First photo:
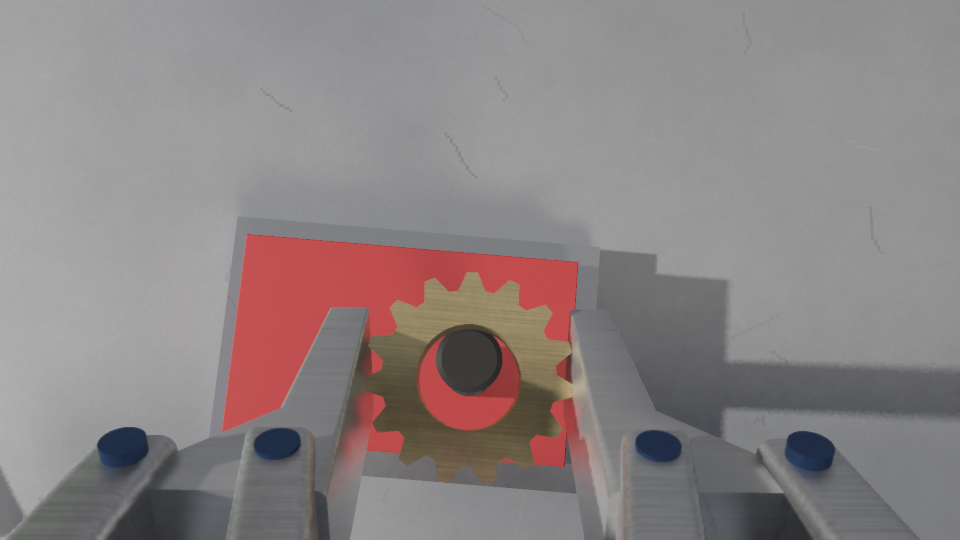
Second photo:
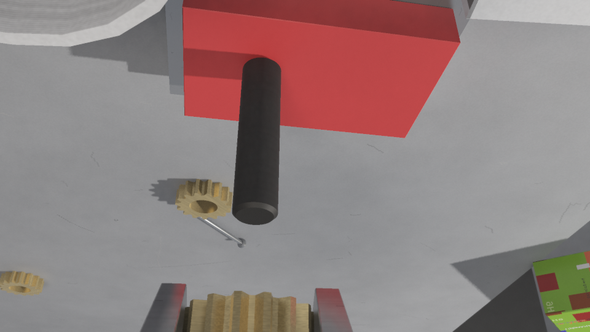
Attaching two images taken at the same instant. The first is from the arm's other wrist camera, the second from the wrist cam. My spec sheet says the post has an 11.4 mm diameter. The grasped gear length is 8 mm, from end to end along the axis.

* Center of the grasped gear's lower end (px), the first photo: (469, 378)
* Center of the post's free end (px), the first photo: (469, 358)
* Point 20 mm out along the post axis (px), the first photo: (469, 351)
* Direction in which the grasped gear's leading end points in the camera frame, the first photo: [-0.02, 0.15, 0.99]
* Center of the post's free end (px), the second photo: (254, 216)
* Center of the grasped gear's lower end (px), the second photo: (250, 312)
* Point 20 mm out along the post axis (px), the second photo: (250, 295)
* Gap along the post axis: 25 mm
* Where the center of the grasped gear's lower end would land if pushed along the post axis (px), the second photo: (255, 208)
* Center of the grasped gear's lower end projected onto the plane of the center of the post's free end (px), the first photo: (468, 383)
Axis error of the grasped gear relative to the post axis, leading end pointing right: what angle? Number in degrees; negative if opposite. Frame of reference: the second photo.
0
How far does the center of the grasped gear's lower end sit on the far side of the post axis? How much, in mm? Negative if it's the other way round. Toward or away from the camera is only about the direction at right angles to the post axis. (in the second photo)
-4
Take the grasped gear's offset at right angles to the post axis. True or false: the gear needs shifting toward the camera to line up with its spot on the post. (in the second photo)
False
